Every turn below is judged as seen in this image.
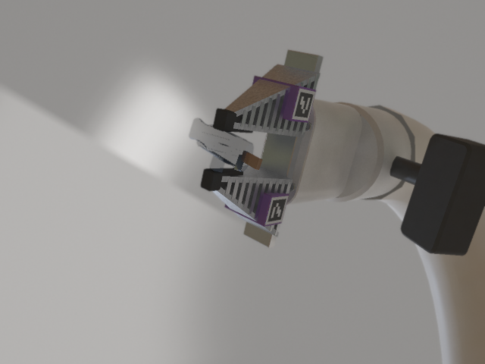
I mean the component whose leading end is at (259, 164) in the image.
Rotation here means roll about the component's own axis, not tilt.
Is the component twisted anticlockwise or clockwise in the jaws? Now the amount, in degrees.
clockwise, 7°
